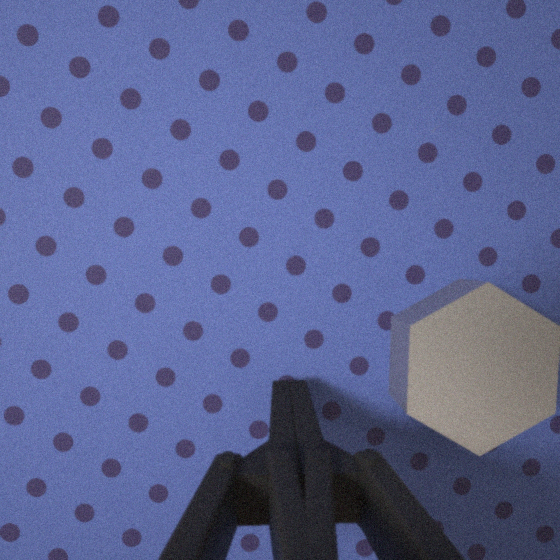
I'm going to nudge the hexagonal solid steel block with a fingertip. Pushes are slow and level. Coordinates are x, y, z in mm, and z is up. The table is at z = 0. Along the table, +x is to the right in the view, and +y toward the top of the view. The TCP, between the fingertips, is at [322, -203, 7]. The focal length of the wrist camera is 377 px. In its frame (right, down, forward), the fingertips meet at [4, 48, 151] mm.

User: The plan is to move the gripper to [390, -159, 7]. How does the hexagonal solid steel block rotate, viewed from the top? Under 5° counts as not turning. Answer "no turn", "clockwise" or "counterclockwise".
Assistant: clockwise
